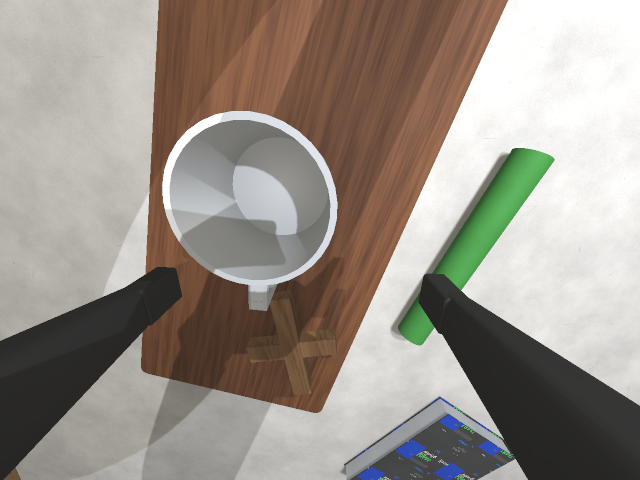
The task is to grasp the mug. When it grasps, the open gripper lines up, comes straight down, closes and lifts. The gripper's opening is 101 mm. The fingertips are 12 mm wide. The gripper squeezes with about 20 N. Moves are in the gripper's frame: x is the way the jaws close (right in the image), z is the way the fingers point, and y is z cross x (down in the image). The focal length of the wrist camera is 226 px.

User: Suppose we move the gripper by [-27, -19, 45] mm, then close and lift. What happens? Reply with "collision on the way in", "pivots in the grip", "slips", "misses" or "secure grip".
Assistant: secure grip

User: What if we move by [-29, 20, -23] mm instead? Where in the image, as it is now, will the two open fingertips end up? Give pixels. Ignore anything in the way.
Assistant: [71, 360] and [352, 369]

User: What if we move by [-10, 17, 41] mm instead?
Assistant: [209, 272] and [372, 276]

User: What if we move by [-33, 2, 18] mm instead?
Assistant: [136, 266] and [337, 271]

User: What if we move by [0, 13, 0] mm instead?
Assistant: [185, 307] and [415, 314]

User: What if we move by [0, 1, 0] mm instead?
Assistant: [180, 284] and [420, 290]

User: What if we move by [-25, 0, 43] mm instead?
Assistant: [182, 245] and [349, 249]

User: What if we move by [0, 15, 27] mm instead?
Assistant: [215, 281] and [396, 286]

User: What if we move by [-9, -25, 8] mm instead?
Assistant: [158, 219] and [401, 224]
